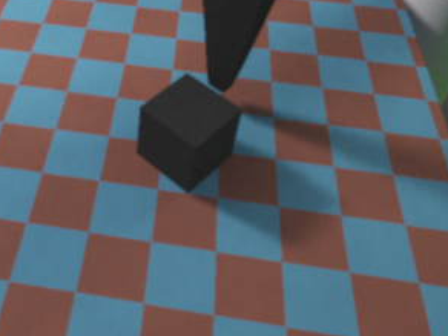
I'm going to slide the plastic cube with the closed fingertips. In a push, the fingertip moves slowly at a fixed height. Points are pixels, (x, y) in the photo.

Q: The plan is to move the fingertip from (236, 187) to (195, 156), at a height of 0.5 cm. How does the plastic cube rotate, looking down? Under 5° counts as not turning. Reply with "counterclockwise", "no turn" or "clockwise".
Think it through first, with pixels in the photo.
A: In the photo, it goes mostly left.
The center of mass is at (187, 131). Projected to the push's height, it's at (184, 149).
The push's line passes through the center of mass.
Pushing left, through the center of mass, slides it with almost no turn.
Answer: no turn
